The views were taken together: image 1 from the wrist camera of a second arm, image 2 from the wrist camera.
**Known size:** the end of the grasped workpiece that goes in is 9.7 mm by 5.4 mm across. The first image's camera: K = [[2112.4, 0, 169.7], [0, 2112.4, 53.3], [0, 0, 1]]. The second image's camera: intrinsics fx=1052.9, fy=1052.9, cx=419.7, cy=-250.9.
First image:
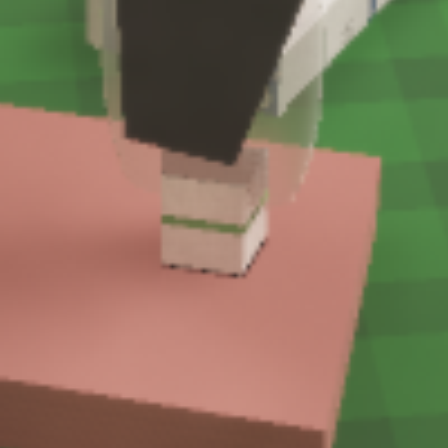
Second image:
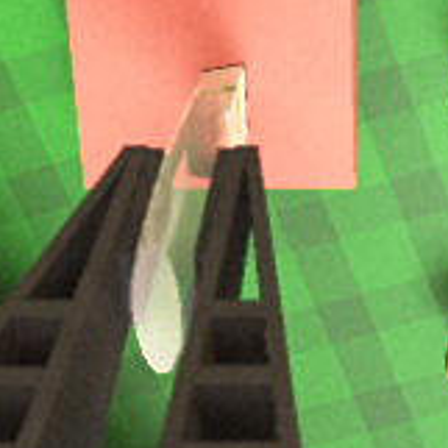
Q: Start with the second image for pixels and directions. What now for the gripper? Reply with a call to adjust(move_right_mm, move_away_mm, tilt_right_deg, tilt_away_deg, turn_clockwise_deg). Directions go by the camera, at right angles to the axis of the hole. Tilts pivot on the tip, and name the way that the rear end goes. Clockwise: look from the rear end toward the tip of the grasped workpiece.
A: adjust(0.0, 0.0, 0, 0, 0)
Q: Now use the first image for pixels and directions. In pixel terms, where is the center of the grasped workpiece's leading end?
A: (207, 249)
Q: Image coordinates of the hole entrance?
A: (208, 251)
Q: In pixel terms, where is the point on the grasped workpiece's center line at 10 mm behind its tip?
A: (209, 164)
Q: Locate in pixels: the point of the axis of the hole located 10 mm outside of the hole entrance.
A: (210, 166)
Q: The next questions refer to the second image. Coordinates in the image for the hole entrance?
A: (225, 96)
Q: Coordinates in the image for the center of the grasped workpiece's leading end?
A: (224, 97)
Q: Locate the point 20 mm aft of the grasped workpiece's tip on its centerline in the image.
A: (190, 203)
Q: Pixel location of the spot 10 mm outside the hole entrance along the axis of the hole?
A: (209, 145)
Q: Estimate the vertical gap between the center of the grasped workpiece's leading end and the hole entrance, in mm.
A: 0
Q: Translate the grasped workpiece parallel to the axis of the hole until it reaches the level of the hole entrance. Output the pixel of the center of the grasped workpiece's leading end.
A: (225, 96)
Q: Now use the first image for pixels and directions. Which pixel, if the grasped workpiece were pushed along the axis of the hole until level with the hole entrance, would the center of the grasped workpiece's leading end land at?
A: (207, 251)
